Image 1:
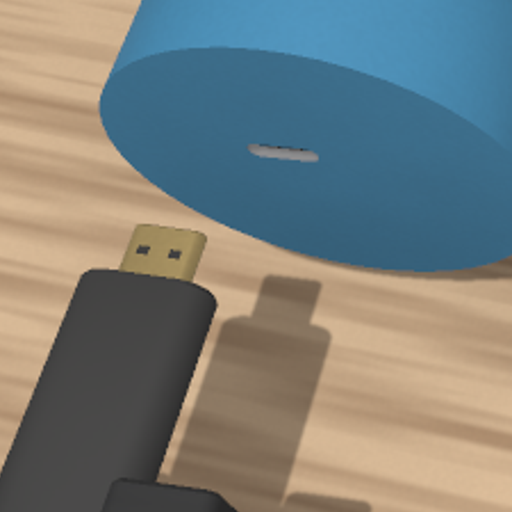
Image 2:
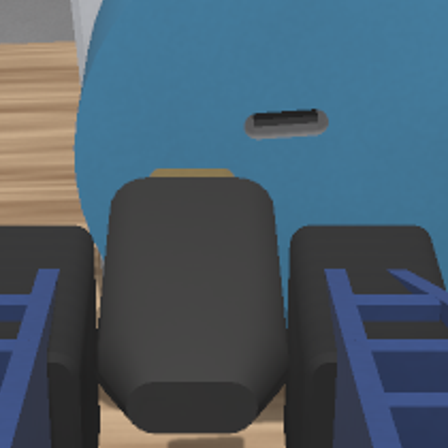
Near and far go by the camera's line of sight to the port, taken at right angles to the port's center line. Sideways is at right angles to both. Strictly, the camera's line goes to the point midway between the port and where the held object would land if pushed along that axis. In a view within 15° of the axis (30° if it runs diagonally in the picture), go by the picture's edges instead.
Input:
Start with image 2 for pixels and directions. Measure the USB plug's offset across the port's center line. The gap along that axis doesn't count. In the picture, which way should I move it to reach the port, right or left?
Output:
right
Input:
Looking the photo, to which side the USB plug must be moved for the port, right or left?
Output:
Right
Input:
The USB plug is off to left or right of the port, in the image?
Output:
Left
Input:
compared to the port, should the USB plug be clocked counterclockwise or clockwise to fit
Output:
counterclockwise
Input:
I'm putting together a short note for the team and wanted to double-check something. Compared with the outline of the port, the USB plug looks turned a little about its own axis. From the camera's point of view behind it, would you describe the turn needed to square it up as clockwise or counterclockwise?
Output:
Counterclockwise
